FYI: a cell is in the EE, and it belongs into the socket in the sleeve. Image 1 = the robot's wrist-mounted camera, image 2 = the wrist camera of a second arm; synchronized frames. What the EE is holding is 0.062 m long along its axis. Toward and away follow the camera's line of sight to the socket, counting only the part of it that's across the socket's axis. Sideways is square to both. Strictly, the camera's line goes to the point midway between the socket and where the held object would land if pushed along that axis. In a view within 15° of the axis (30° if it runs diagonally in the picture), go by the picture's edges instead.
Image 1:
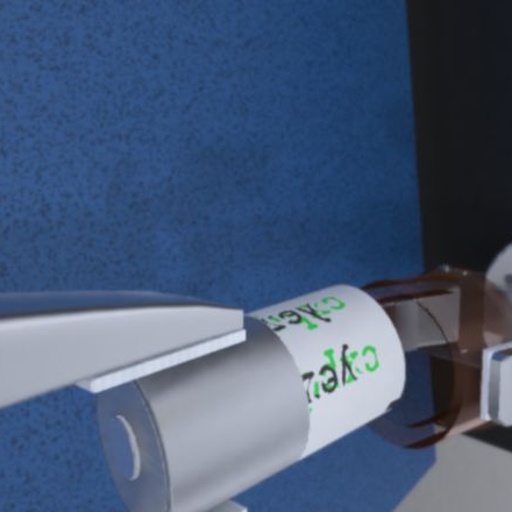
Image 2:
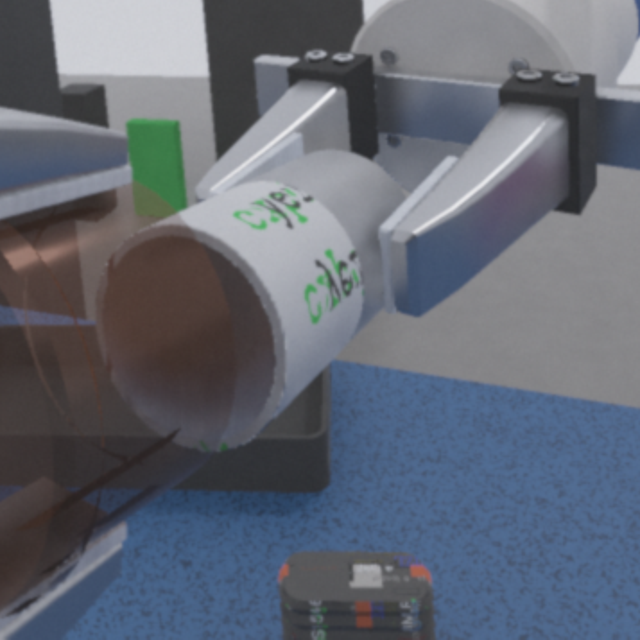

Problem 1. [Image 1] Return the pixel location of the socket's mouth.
(393, 362)
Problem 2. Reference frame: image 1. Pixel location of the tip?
(354, 348)
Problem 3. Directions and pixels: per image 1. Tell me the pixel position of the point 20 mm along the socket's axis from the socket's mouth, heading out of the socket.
(338, 376)
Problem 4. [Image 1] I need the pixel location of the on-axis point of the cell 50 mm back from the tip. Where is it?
(180, 423)
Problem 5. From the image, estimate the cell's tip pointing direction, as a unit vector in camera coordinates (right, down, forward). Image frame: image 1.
[0.77, -0.12, 0.63]
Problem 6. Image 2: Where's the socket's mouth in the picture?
(113, 325)
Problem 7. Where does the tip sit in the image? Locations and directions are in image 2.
(183, 337)
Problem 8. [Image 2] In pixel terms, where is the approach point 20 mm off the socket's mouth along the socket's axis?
(203, 285)
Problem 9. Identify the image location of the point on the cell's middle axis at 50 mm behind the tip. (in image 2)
(318, 244)
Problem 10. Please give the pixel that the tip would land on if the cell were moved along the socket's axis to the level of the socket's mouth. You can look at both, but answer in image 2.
(134, 362)
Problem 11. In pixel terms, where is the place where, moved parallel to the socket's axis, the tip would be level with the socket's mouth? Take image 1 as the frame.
(382, 342)
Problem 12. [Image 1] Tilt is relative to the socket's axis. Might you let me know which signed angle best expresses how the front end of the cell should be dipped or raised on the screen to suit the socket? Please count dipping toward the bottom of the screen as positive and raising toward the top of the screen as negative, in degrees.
+8°
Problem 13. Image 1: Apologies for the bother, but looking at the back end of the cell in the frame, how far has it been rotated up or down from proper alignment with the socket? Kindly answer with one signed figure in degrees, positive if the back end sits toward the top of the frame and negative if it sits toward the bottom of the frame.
-8°
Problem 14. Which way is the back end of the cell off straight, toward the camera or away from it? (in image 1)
Away from the camera, by 3°.
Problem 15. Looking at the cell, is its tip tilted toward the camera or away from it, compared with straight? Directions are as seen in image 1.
toward
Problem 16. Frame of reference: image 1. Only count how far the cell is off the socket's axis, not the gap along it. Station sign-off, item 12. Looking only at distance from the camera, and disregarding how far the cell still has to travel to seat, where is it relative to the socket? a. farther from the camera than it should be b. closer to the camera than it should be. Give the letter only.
a
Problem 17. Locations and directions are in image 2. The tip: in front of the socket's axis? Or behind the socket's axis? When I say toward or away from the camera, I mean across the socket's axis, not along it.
in front
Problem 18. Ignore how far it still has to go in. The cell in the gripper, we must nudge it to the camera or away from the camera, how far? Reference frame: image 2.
Away from the camera, 1.3 mm.
